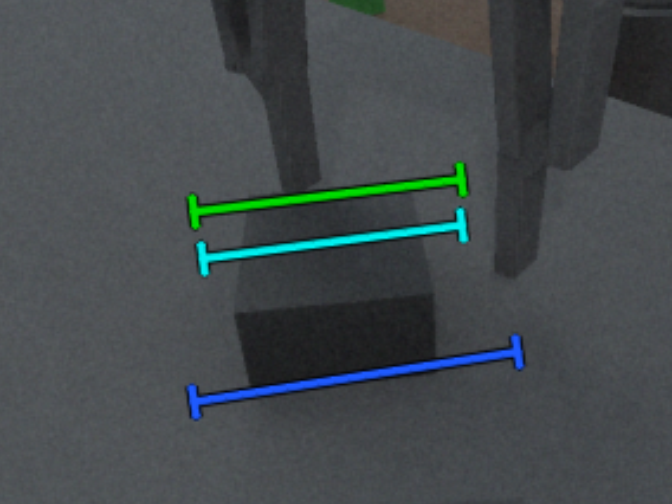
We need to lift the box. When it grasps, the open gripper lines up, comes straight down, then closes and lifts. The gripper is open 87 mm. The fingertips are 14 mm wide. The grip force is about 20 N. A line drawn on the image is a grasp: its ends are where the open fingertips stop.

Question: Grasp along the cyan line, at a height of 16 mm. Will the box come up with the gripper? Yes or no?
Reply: Yes
